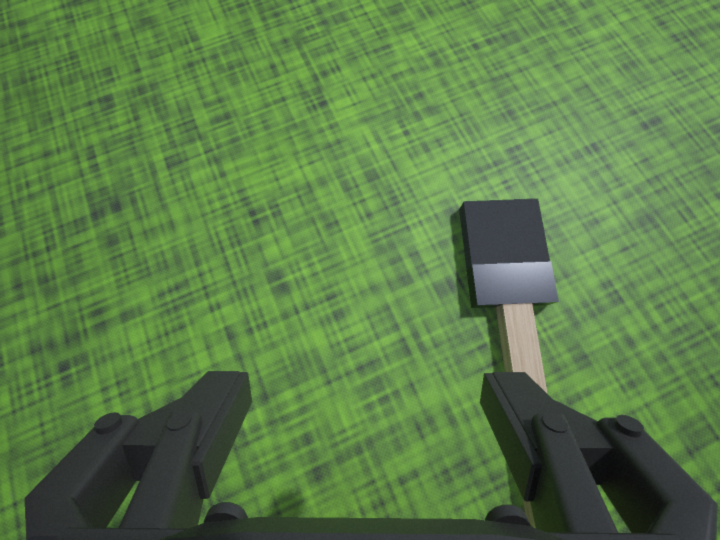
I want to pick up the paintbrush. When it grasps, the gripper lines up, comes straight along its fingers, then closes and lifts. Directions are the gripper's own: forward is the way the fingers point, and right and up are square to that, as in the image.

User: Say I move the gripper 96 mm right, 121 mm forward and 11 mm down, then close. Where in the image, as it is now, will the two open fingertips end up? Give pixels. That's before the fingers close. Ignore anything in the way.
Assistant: (469, 270) and (572, 270)

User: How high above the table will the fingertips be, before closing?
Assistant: 19 mm

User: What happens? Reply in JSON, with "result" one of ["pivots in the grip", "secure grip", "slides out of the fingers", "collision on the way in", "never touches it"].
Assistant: {"result": "never touches it"}
